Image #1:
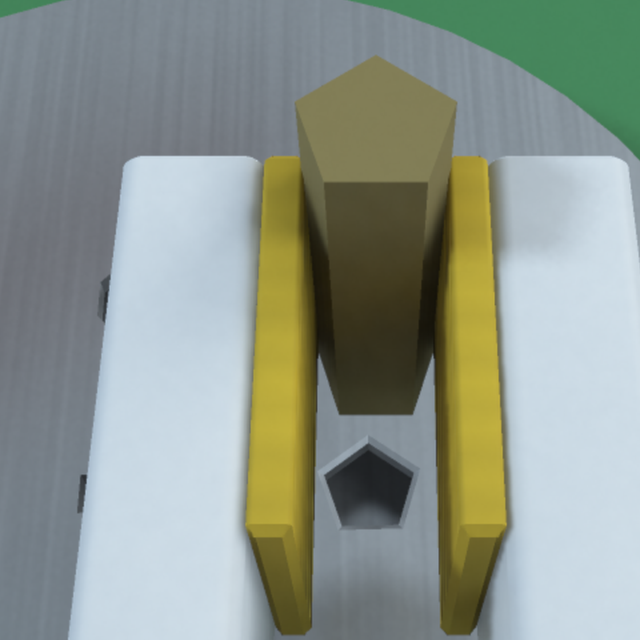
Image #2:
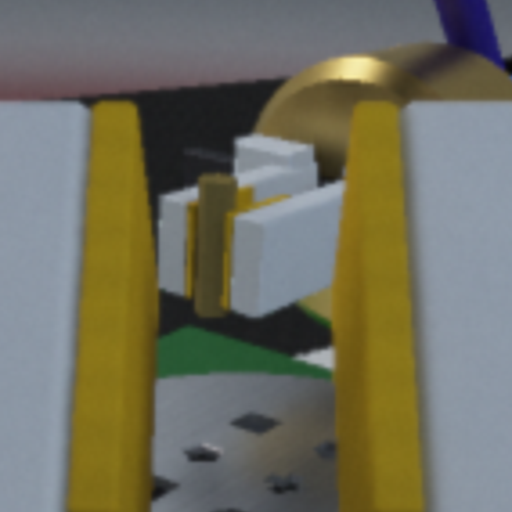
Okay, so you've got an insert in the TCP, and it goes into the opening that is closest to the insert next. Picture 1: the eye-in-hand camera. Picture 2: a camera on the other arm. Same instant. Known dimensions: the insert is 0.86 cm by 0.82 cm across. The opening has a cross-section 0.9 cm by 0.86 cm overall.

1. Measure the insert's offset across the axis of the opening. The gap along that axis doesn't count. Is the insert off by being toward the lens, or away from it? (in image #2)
Away from the lens, 2.6 mm.
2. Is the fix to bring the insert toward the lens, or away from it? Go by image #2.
Toward the lens, 2.6 mm.
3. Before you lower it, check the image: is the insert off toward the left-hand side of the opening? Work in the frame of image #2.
No
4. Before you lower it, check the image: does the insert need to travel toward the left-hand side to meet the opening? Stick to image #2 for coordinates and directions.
Yes
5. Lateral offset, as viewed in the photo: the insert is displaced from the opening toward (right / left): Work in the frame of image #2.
Right
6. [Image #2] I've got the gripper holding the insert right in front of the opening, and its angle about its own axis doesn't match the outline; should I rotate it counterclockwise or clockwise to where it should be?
Rotate it 2° counterclockwise.
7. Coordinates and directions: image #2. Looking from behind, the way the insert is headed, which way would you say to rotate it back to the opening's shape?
Counterclockwise.
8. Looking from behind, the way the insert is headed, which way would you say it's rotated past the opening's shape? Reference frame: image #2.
Clockwise.
